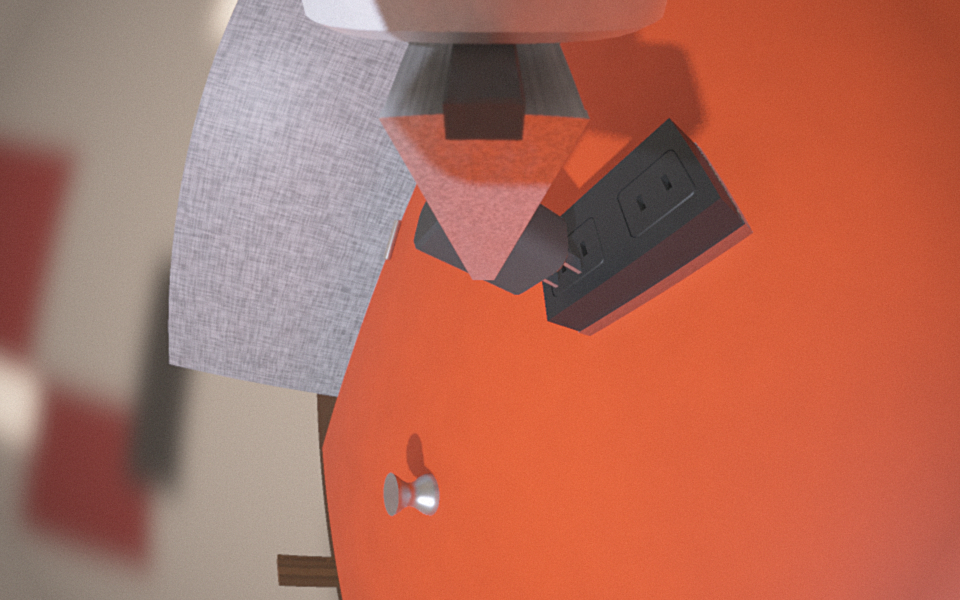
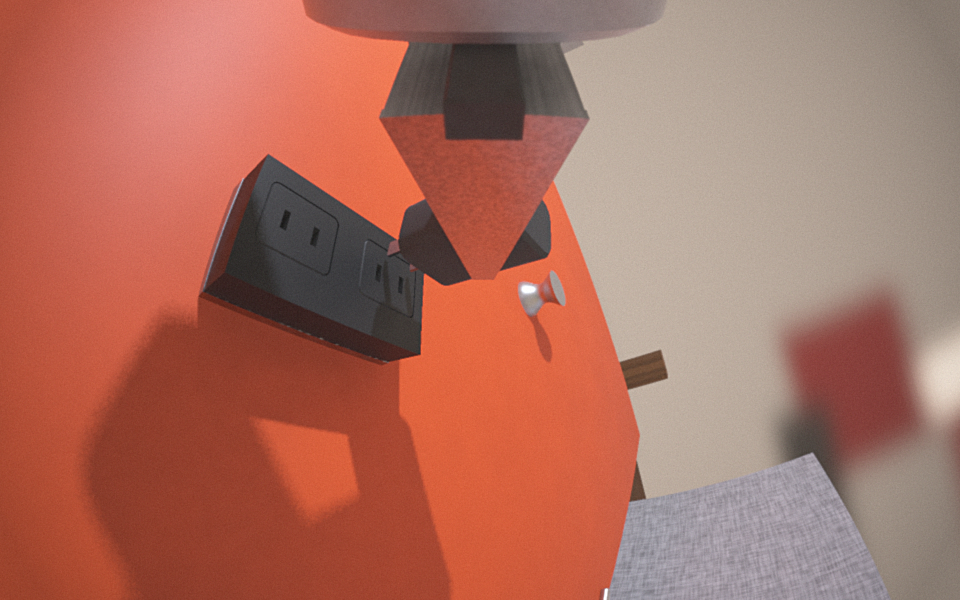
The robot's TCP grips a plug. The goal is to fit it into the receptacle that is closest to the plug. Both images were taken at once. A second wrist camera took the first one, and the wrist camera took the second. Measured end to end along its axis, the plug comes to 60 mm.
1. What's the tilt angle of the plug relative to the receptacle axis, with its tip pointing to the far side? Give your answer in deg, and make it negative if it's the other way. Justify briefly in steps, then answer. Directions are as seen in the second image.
If it were straight, the plug would be seen about 52° from end-on
It's seen about 47° from end-on
Its back end leans 52 - 47 = 5° to the near side, so its tip points to the far side
=> 5
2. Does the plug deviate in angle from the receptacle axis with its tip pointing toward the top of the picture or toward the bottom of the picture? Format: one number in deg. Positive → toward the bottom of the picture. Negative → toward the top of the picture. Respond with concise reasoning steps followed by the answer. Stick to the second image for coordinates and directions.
Tip at [400, 257]
20 mm back along its center line: [436, 243]
If it were straight, that would be at [438, 241]
The difference has a component of 1.4 px toward the bottom of the picture
At about 2.63 px/mm, that's 1.4 / 2.63 = 0.5 mm
Its back end leans asin(0.5 / 20) = 1° that way, so its tip points toward the top of the picture
=> -1
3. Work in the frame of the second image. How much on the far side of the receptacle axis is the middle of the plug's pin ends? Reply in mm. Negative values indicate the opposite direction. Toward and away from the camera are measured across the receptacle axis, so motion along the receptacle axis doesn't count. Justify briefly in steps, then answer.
The second image: tip at [400, 257], receptacle at [389, 279]
The first image: tip at [568, 273], receptacle at [573, 256]
Let g be the gap along the axis, d the offset away from the second image's camera, and s the offset downward in the second image
s ≈ -6.4 mm
In the second image it looks 7.1 mm out along the axis: 0.76 g + 0.65 d + 0.02 s = 7.1
In the first image it looks 6.9 mm across the axis (down is positive): 1.0 d + 0.01 s = 6.9
Solving: g = 3.6 mm, d = 7.0 mm
=> 7.0
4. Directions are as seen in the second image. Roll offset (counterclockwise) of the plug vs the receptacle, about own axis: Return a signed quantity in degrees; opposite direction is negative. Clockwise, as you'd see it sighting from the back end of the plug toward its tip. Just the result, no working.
-4
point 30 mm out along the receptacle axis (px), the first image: [515, 230]
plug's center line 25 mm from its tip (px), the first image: [520, 246]
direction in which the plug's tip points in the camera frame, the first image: [0.82, 0.36, 0.45]
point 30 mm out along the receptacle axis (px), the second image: [449, 255]
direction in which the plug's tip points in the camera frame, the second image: [-0.81, 0.20, 0.55]
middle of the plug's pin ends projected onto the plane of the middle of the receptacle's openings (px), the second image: [394, 260]
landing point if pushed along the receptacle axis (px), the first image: [574, 276]
